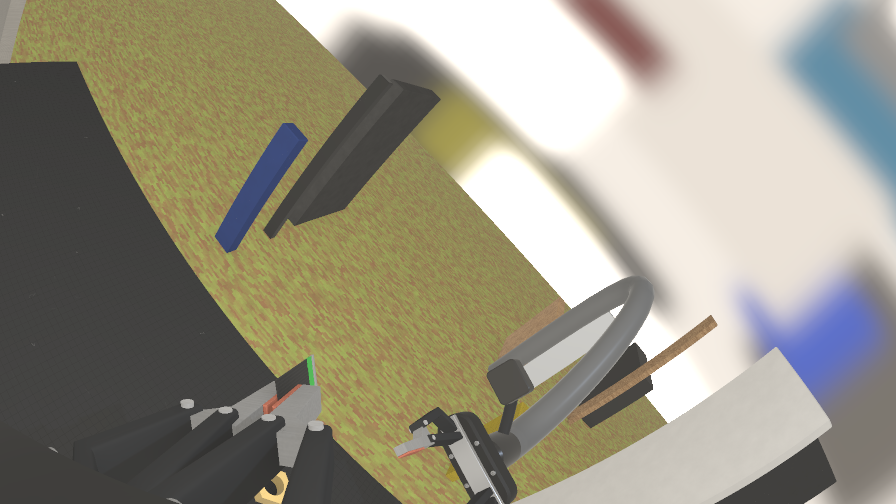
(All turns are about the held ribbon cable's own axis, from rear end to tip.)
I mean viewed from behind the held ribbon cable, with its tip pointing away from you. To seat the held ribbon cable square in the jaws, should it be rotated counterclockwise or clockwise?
clockwise
